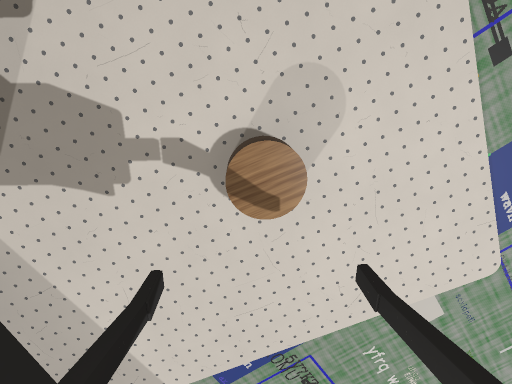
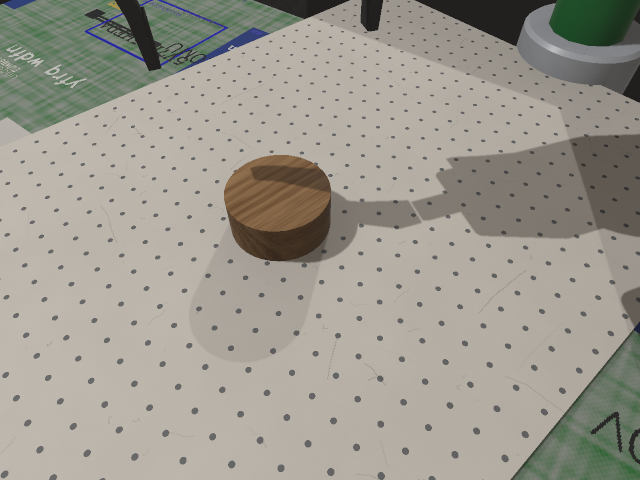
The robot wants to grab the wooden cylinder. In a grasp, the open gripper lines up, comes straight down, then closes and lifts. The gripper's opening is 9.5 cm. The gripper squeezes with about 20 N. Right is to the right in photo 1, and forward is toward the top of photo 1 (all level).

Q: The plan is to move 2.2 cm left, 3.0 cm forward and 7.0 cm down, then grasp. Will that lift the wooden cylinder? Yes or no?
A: No
